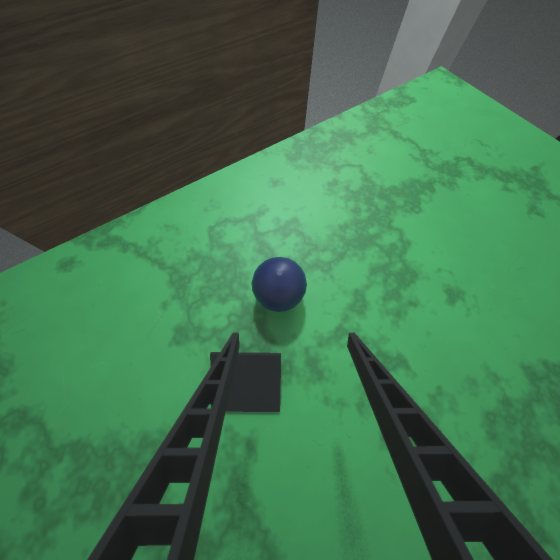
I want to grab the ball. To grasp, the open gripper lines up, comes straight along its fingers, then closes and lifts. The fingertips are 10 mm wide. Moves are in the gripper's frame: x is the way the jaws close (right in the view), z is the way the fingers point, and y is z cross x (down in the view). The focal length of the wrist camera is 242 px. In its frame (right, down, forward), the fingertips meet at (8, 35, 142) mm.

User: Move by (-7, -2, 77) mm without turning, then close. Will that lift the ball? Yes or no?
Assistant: Yes
